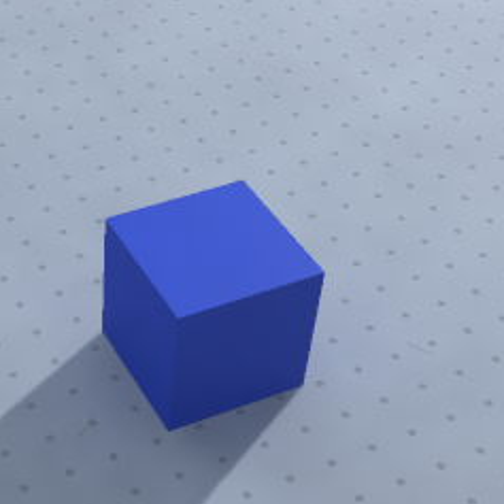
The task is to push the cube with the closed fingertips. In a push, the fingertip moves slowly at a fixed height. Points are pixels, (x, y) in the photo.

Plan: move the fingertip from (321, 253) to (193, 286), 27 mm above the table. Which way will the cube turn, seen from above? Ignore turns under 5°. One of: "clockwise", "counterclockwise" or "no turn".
counterclockwise

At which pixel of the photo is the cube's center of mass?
(206, 303)
